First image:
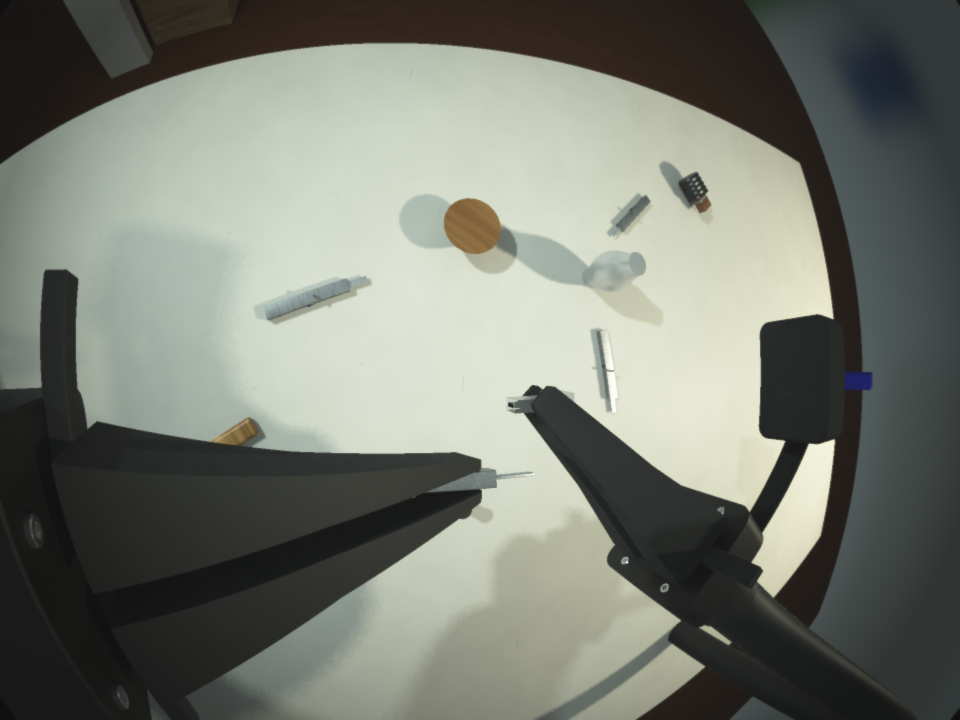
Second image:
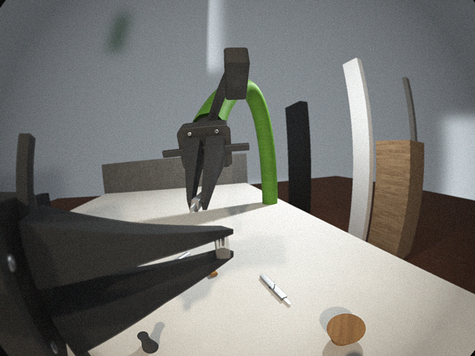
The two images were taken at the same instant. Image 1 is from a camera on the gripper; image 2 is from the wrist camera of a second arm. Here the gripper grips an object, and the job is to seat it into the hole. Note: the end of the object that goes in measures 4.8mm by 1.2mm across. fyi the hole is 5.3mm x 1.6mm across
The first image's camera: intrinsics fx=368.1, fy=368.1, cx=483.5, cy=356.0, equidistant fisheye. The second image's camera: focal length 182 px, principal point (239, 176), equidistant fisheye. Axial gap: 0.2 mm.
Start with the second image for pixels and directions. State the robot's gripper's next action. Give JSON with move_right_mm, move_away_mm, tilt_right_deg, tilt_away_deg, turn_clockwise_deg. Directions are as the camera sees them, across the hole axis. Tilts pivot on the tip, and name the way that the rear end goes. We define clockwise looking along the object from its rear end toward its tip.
{"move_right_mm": 26.0, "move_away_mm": 8.8, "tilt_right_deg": -2, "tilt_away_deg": 0, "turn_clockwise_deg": 14}

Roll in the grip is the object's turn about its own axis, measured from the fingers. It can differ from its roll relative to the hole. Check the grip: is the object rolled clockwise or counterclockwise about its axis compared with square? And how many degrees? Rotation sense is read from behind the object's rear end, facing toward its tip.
Unclear from this view: somewhere between 7° counterclockwise and 44° counterclockwise. A closer look or another angle would help.
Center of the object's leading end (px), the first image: (531, 473)
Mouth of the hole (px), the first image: (510, 405)
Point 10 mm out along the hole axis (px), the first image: (484, 406)
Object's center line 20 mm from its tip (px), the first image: (472, 479)
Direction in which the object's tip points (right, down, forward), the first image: [0.95, 0.02, 0.30]
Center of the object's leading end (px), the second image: (190, 210)
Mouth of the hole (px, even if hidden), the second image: (223, 234)
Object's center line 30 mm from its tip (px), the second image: (198, 201)
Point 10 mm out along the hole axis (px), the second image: (223, 228)
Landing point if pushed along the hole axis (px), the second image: (190, 210)
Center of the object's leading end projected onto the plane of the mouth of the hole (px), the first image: (531, 473)

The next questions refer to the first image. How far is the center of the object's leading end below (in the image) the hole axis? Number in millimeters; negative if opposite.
24.5

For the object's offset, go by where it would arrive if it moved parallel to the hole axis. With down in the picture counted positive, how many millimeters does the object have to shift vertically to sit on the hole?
-24.5 mm
